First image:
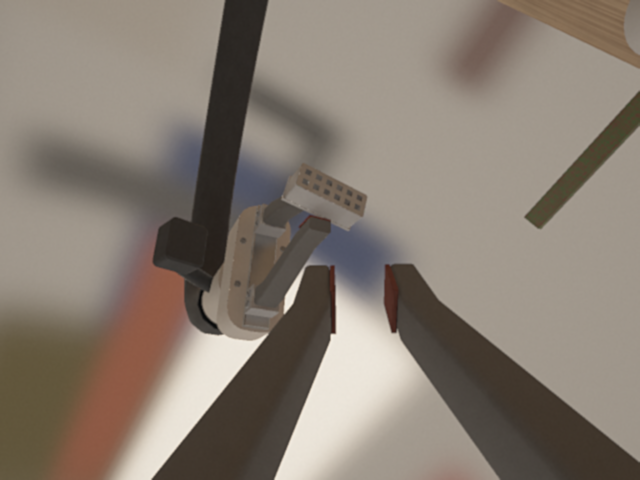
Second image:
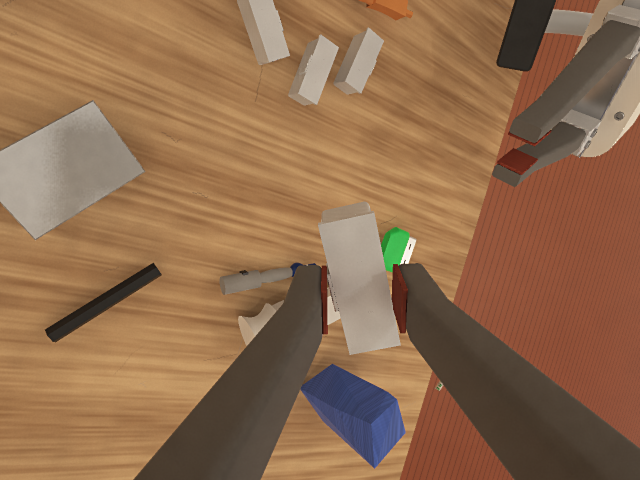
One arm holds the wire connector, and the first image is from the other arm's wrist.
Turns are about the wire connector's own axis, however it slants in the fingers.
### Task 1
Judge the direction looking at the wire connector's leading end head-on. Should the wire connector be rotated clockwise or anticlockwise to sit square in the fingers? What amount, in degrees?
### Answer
11.7° anticlockwise
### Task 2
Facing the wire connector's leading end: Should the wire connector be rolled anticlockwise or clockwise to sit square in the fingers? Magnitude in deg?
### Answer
11.7° anticlockwise
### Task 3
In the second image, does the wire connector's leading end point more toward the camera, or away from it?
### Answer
Away
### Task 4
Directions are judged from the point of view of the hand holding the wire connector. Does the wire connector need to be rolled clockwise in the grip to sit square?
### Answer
Yes
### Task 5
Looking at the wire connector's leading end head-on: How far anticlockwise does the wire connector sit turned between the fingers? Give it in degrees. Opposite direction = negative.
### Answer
-11.7
